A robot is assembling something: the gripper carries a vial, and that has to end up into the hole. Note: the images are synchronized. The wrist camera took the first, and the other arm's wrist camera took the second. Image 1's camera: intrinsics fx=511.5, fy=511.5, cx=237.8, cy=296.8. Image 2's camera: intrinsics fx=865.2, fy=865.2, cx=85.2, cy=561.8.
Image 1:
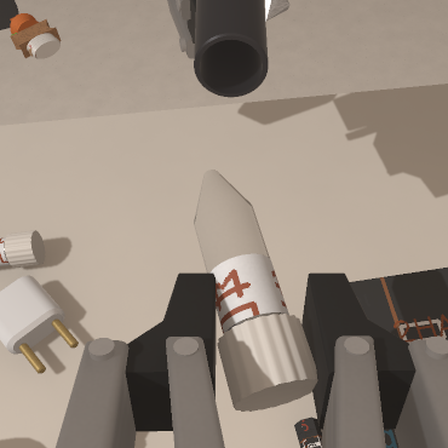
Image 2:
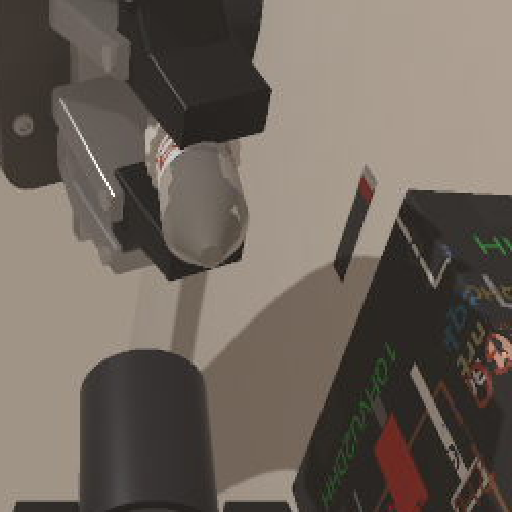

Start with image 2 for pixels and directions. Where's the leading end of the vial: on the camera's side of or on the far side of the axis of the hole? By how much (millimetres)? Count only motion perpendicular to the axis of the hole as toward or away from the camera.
Camera's side, 3.4 mm
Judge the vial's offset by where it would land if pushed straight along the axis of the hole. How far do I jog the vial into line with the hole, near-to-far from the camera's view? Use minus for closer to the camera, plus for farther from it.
+3.4 mm
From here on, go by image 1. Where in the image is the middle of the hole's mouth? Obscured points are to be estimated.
(231, 68)
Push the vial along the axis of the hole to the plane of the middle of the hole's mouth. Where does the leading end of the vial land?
(211, 104)
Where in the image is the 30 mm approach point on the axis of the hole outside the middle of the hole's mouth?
(232, 156)
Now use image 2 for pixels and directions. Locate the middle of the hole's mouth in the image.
(142, 393)
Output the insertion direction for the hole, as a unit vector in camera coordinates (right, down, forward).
[0.00, 0.84, -0.53]
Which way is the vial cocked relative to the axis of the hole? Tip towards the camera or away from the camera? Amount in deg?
Towards, 14°
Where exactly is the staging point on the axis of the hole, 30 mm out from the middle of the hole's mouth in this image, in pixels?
(136, 264)
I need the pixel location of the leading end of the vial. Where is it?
(211, 257)
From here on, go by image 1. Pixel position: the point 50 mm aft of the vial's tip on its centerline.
(264, 353)
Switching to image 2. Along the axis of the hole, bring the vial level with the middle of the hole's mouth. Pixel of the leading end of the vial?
(224, 369)
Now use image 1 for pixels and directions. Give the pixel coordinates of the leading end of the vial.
(210, 174)
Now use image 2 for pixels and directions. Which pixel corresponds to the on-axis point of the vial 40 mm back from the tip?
(195, 169)
